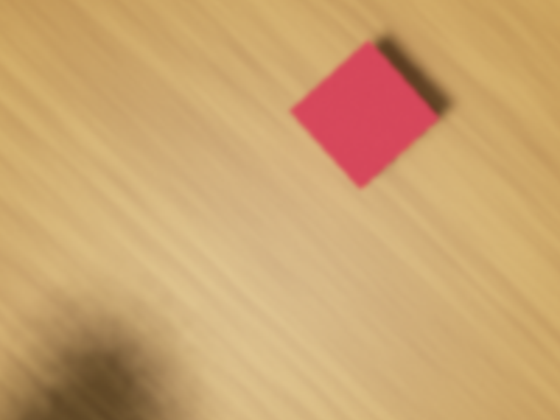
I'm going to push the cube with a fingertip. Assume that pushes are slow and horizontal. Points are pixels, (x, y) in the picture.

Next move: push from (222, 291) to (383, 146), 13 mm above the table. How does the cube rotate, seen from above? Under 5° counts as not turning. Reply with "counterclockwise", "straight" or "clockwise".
counterclockwise
